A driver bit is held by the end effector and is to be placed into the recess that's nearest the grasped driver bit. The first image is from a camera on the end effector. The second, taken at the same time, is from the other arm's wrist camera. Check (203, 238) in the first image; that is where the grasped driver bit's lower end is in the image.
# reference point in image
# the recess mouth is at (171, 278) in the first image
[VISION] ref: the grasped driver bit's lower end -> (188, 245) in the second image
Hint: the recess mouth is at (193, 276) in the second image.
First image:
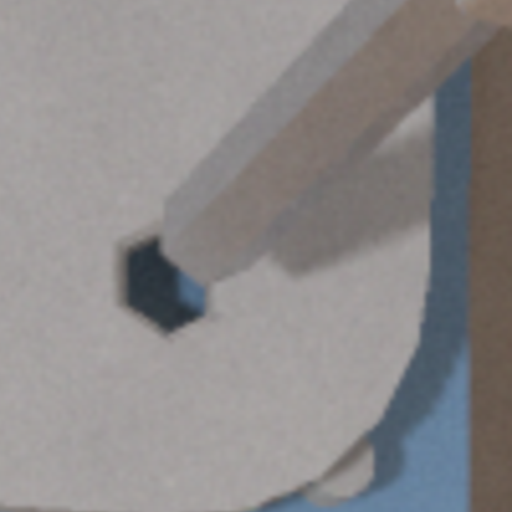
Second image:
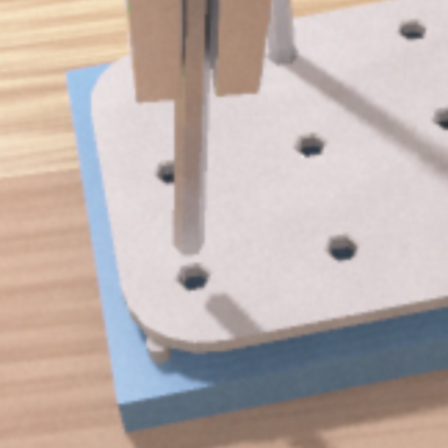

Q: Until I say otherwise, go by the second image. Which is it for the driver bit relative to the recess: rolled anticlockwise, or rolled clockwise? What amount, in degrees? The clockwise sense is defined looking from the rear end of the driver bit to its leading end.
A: 3 degrees clockwise
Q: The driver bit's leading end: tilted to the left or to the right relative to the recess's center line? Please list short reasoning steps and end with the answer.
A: Leading end at (188, 245)
50 mm back along its center line: (191, 94)
If it were straight, that would be at (160, 73)
The difference has a component of 27.1 px to the right
At about 5.39 px/mm, that's 27.1 / 5.39 = 5.0 mm
Its rear end leans asin(5.0 / 50) = 6° that way, so its leading end points to the left
=> Left
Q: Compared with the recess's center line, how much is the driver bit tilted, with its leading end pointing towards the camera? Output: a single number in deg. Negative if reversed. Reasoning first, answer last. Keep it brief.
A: If it were straight, the driver bit would be seen about 40° from end-on
It's seen about 34° from end-on
Its rear end leans 40 - 34 = 6° nearer to the camera, so its leading end points further from the camera
=> -6
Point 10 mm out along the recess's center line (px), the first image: (201, 241)
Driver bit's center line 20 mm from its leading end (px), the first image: (314, 125)
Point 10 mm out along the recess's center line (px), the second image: (189, 247)
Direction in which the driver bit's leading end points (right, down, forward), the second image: [-0.01, 0.62, 0.79]
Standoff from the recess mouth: 10.6 mm
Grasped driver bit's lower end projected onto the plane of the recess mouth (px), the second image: (193, 276)
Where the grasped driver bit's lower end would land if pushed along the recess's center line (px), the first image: (171, 278)
